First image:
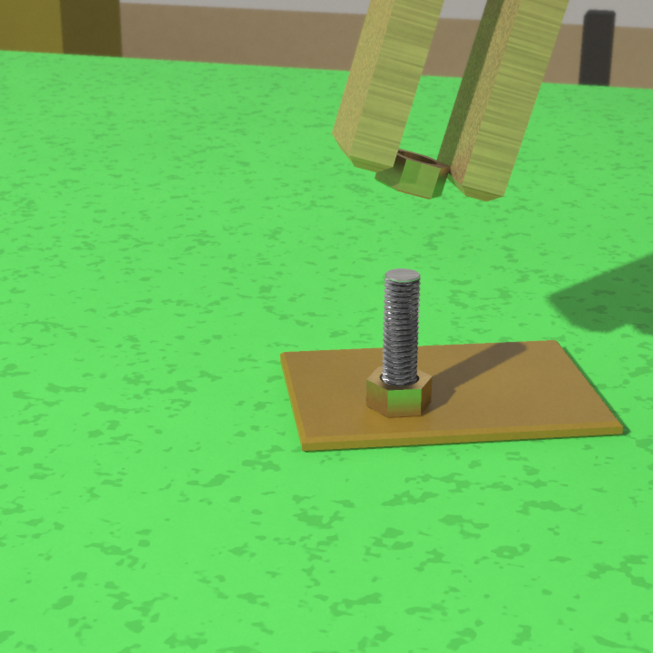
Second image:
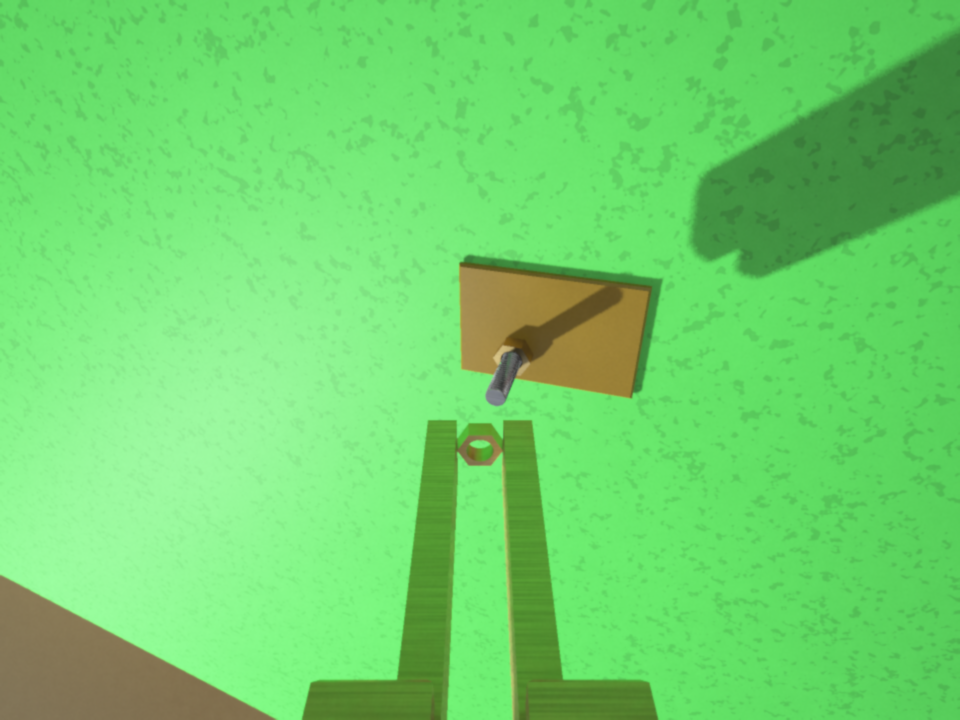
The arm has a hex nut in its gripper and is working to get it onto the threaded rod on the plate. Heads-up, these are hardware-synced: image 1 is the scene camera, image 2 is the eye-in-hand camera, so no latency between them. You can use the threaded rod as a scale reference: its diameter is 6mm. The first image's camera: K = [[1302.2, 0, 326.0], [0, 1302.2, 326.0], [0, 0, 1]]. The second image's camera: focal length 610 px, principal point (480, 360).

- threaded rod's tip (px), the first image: (402, 274)
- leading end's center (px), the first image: (407, 188)
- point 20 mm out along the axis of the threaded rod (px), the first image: (406, 152)
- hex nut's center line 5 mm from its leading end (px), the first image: (417, 158)
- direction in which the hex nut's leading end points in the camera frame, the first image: [-0.28, 0.92, 0.27]
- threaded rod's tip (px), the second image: (495, 398)
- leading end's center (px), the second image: (479, 437)
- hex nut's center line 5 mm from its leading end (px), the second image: (479, 450)
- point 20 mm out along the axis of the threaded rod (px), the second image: (473, 447)
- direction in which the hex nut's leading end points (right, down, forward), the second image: [0.00, -0.52, 0.85]
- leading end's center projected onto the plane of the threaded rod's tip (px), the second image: (495, 402)
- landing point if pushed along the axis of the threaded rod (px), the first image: (404, 277)

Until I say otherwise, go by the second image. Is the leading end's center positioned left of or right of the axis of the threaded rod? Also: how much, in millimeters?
right, 1 mm

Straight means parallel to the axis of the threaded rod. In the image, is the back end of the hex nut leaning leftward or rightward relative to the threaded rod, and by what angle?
Rightward, 15°

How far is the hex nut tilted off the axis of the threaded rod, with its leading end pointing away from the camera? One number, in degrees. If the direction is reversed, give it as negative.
+8

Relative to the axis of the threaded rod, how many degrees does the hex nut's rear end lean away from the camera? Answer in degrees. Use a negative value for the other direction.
-8

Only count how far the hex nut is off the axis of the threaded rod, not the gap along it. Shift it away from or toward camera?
Toward

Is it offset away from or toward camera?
Away
